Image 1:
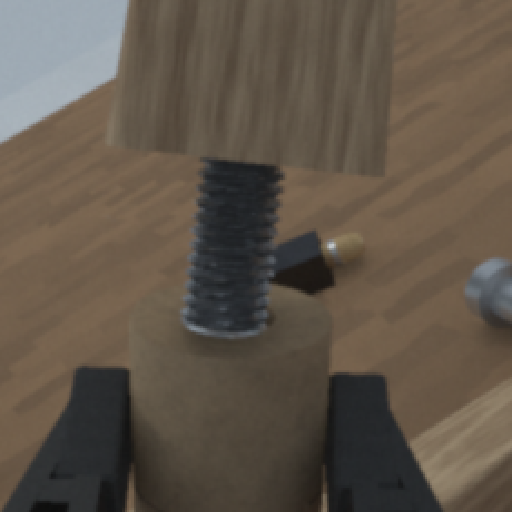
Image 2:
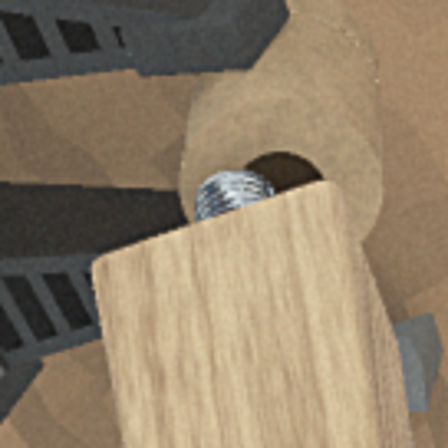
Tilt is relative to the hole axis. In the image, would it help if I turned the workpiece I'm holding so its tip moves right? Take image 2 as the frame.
Yes

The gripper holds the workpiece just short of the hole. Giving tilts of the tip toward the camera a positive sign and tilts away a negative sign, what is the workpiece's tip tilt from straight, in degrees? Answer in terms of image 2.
+2°

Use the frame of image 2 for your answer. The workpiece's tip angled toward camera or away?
toward

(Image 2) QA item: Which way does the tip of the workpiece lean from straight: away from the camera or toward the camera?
The tip leans 2° toward the camera.

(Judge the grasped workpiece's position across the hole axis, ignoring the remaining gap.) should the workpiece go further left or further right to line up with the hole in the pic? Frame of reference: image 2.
further right

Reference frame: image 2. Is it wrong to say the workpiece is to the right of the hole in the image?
Yes

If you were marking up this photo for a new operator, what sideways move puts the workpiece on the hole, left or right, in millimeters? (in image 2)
Right, 5.5 mm

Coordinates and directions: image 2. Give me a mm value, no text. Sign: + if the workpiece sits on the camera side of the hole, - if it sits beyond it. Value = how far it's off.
-1.5

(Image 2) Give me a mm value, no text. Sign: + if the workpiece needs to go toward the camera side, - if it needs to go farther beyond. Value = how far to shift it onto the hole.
1.5

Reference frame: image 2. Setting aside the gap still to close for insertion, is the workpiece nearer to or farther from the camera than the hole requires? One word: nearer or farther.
farther
